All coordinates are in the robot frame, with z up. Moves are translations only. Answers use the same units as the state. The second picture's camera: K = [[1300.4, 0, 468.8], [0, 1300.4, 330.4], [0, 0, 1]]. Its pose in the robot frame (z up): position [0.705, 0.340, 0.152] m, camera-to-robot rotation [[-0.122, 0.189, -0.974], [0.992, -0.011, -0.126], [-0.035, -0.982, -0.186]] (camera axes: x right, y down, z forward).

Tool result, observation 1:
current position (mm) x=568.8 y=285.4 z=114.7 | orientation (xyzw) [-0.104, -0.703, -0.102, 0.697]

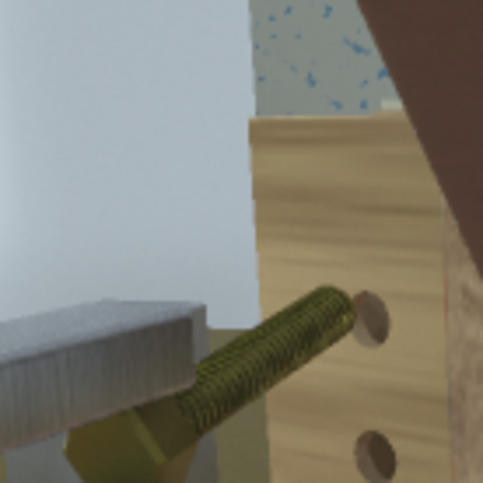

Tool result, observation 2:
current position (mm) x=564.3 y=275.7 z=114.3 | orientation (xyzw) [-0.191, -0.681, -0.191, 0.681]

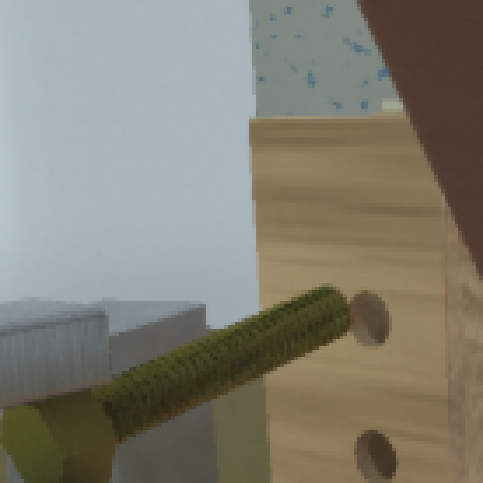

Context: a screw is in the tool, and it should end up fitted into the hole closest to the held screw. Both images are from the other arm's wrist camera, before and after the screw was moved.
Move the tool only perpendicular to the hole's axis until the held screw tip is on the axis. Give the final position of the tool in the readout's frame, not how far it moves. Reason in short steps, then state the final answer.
Now at x=564.3 y=275.7 z=114.3
Move by x=-1.9 y=-3.1 z=-3.4
x: 564.3 - 1.9 = 562.4
y: 275.7 - 3.1 = 272.6
z: 114.3 - 3.4 = 110.9
So: x=562.4 y=272.6 z=110.9
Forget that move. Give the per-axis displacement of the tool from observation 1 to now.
x=-4.5 y=-9.7 z=-0.4
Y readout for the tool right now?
275.7
